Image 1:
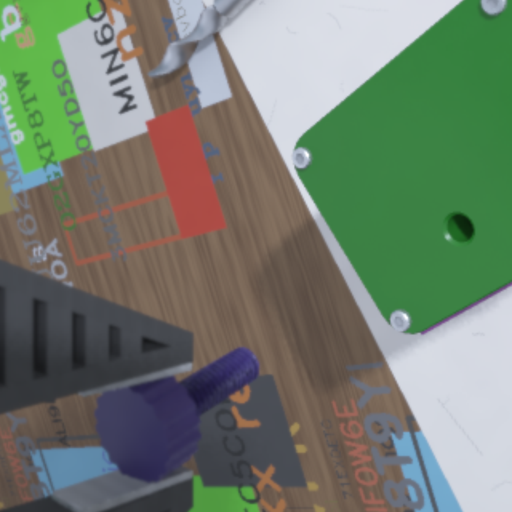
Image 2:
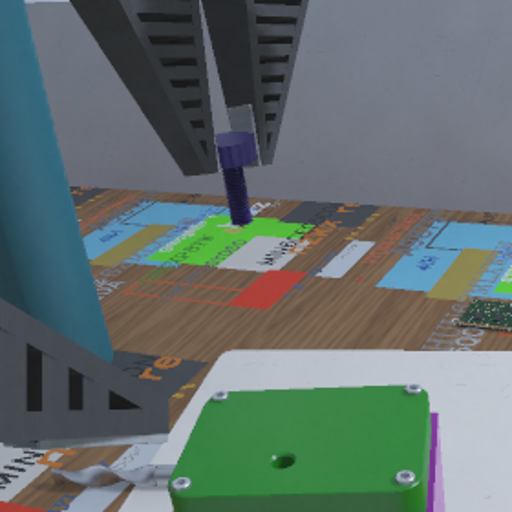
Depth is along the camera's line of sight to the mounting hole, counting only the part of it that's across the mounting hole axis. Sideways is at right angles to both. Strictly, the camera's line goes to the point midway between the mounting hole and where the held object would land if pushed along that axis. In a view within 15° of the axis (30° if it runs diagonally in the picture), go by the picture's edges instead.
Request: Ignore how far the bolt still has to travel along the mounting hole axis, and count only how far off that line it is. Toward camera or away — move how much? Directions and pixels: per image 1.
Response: 1.1 mm away from the camera.
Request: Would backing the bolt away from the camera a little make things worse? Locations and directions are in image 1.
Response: No
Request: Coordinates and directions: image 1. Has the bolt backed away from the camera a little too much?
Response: No
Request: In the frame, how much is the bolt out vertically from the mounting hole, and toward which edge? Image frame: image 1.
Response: 0.7 mm, toward the bottom edge
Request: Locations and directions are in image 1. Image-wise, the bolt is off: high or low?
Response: Low
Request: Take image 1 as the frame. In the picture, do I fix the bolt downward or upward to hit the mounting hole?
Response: Fix it upward in the picture.
